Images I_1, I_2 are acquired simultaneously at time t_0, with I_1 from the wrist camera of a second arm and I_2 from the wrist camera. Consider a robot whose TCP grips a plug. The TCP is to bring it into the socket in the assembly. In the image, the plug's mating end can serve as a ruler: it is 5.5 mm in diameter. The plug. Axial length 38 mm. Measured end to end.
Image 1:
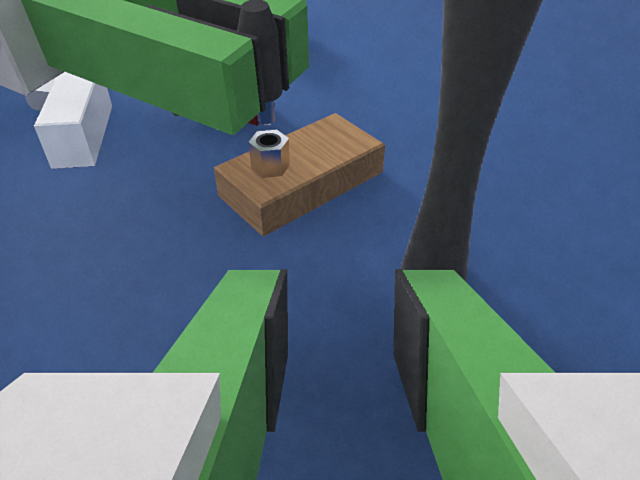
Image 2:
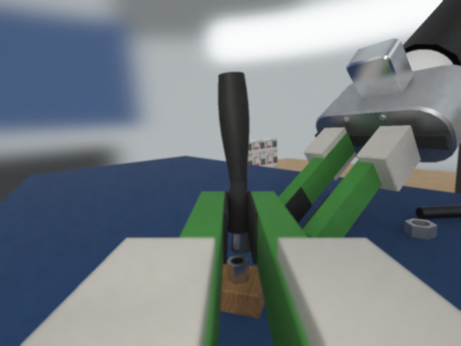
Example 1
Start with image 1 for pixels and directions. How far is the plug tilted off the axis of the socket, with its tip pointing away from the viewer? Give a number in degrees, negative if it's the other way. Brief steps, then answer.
Tip at (266, 121)
30 mm back along its center line: (257, 34)
If it were straight, that would be at (260, 31)
The difference has a component of 3.0 px toward the viewer
At about 1.5 px/mm, that's 3.0 / 1.5 = 2.0 mm
Its upper end leans asin(2.0 / 30) = 4° that way, so its tip points away from the viewer
Answer: 4

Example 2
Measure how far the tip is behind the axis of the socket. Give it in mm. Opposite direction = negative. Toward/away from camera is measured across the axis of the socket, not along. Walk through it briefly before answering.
Image 1: tip at (266, 121), socket at (268, 140)
Image 2: tip at (237, 248), socket at (237, 260)
Let g be the gap along the axis, d the offset away from image 1's camera, and s the offset to the right in image 1
s ≈ -0.1 mm
In image 1 it looks 6.0 mm out along the axis: 0.83 g + 0.56 d = 6.0
In image 2 it looks 6.8 mm out along the axis: 0.87 g - 0.29 d + 0.4 s = 6.8
Solving: g = 7.7 mm, d = -0.6 mm
Answer: -0.6

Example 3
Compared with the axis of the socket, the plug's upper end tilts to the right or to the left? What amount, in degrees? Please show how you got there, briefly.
Tip at (266, 121)
30 mm back along its center line: (257, 34)
If it were straight, that would be at (260, 31)
The difference has a component of 2.9 px to the left
At about 3.53 px/mm, that's 2.9 / 3.53 = 0.8 mm
Its upper end leans asin(0.8 / 30) = 2° that way, so its tip points to the right
Answer: left, 2°
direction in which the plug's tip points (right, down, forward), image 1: [0.01, 0.68, 0.73]
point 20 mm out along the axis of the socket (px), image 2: (235, 228)
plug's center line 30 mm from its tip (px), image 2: (237, 198)
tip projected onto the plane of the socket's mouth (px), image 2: (238, 260)
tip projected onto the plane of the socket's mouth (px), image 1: (268, 141)
